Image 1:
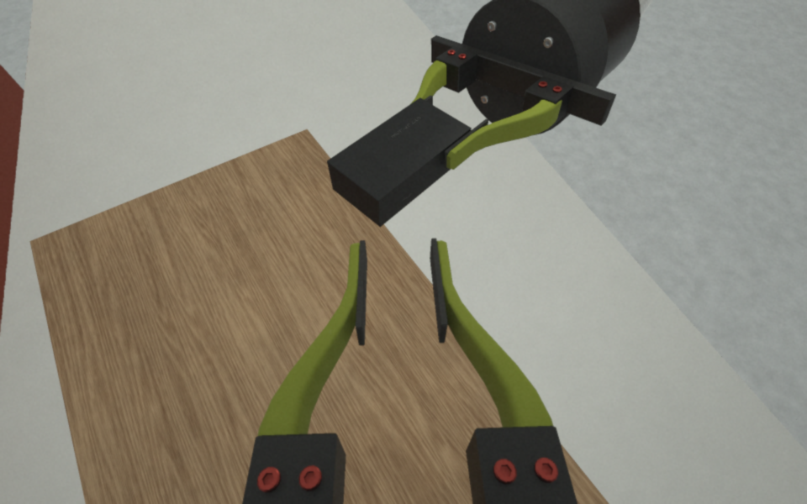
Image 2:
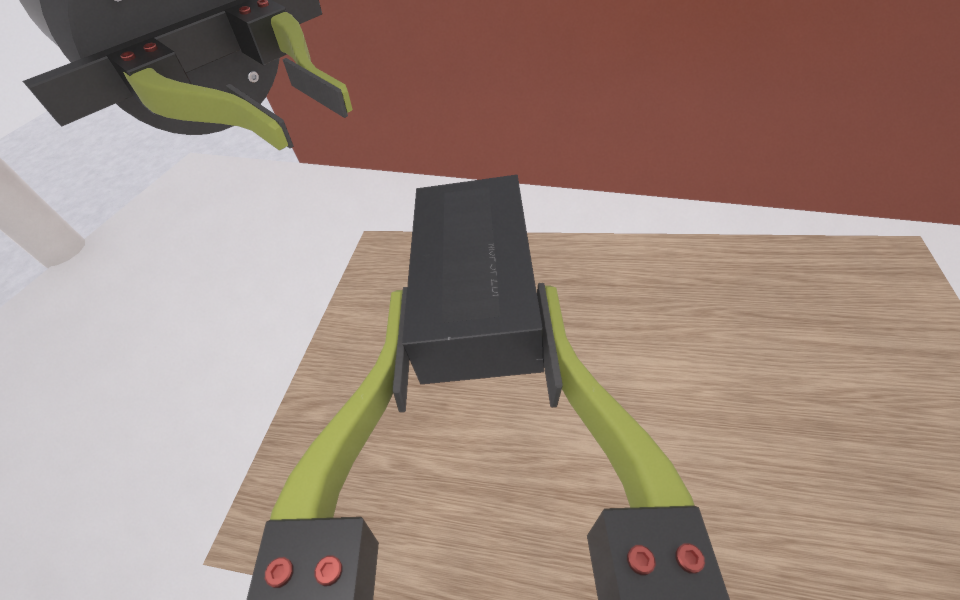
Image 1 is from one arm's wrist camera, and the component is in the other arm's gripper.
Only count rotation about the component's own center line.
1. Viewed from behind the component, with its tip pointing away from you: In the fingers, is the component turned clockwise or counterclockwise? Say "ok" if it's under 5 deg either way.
counterclockwise
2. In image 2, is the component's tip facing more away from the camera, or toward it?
away
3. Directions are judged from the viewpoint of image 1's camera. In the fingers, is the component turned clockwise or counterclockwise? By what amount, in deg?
clockwise, 7.2 deg
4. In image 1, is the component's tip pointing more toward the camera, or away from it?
toward
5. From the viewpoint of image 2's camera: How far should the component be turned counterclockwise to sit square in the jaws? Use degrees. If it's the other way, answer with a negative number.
-7.2
